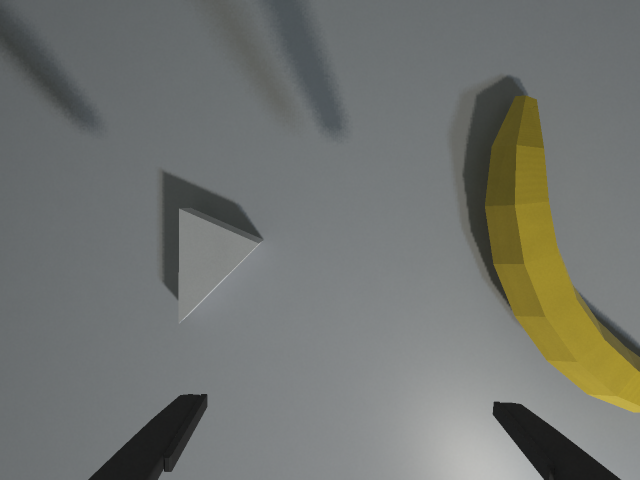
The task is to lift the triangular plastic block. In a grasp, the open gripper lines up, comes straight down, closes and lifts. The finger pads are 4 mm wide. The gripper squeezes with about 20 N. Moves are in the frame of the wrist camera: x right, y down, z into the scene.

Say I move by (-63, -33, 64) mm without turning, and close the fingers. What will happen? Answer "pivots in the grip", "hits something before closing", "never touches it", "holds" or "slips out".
holds

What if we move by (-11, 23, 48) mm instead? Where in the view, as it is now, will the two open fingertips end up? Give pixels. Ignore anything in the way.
(216, 405) and (416, 411)

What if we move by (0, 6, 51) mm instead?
(242, 364) and (439, 369)

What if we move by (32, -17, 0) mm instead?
(314, 342) and (599, 349)

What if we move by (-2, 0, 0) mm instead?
(201, 400) and (485, 407)

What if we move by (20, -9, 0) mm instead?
(272, 369) and (557, 376)

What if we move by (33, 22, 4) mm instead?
(315, 463) and (590, 471)
